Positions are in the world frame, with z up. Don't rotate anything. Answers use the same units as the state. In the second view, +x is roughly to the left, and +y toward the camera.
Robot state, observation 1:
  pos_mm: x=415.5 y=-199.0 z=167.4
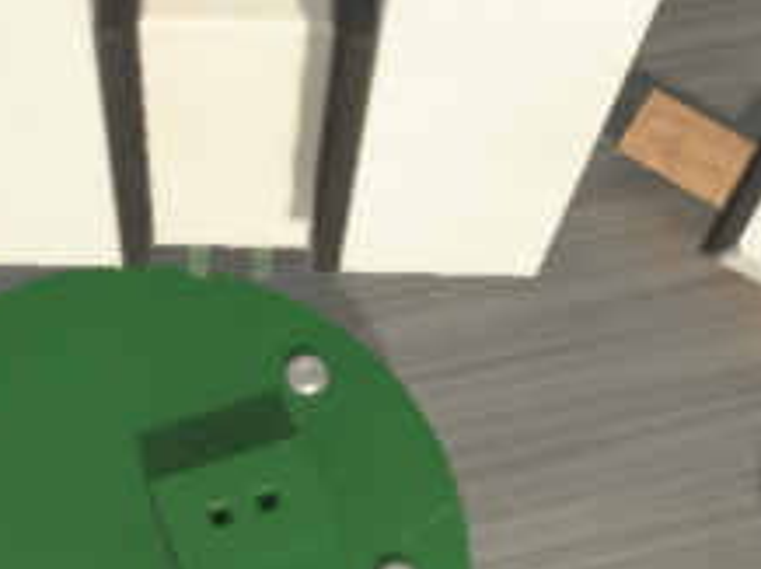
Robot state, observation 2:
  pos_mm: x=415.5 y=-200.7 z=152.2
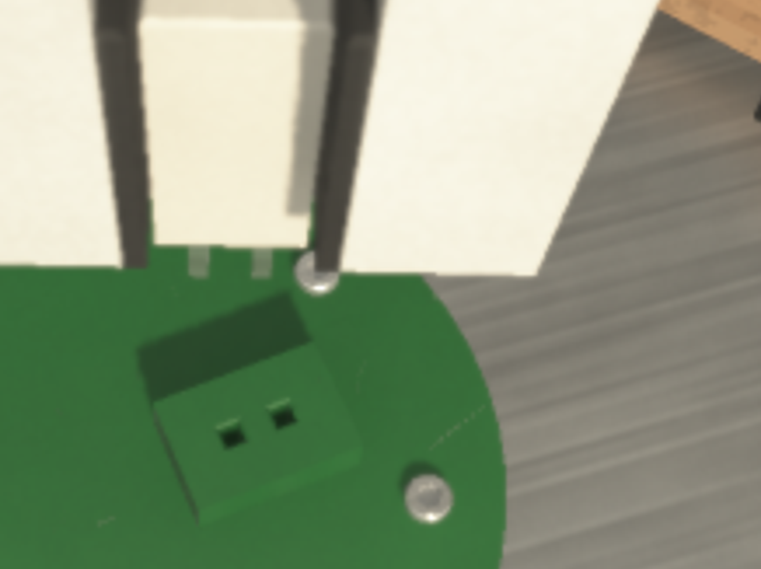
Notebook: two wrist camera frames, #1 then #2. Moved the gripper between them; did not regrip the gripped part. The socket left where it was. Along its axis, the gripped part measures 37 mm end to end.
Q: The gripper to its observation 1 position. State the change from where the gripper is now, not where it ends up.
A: x=0.0 y=1.7 z=15.2
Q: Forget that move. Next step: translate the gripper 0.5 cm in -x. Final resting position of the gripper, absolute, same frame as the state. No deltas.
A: x=410.5 y=-200.7 z=152.2
